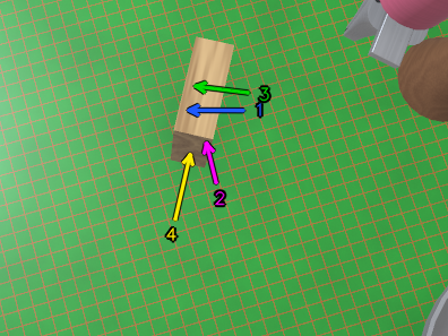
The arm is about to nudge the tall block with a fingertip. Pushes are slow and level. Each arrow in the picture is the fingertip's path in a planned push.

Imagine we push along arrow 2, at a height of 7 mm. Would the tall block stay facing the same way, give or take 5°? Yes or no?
No
